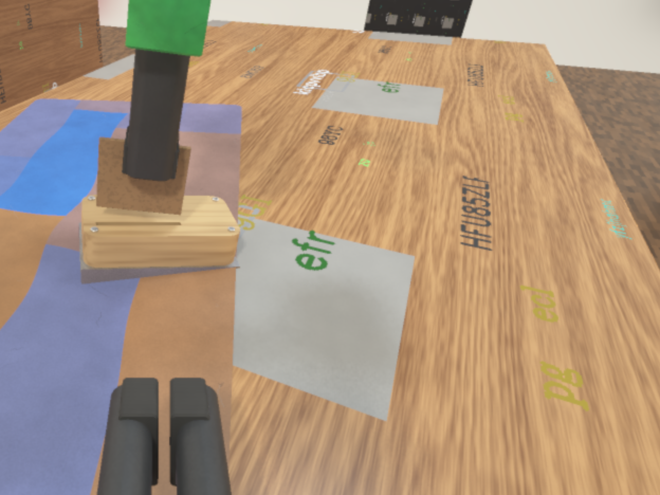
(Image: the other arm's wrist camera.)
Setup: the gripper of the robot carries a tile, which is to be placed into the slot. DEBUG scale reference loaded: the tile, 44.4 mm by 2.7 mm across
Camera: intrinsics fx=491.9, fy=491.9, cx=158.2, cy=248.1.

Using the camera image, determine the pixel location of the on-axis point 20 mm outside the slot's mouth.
(141, 189)

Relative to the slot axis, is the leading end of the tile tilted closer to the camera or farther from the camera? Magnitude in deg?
Farther, 2°

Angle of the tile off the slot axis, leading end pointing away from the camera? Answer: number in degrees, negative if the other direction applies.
2

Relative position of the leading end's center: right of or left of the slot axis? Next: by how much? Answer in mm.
Left, 0.8 mm

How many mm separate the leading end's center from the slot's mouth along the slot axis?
7.5 mm

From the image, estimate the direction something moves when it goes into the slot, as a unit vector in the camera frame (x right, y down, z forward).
[-0.09, 0.83, 0.55]

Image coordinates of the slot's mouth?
(139, 223)

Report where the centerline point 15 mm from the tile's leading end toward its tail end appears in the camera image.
(141, 184)

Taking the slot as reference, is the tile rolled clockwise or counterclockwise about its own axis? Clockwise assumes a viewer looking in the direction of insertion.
Clockwise

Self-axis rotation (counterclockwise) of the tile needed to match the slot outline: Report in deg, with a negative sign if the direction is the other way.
10

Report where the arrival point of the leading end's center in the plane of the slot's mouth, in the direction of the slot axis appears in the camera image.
(137, 222)

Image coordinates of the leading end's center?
(138, 209)

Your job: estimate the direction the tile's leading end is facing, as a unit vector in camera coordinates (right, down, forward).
[-0.11, 0.81, 0.57]

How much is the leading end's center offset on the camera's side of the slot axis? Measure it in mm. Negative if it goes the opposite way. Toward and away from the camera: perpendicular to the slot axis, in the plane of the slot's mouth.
-1.6

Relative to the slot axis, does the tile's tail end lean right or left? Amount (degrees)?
Right, 1°
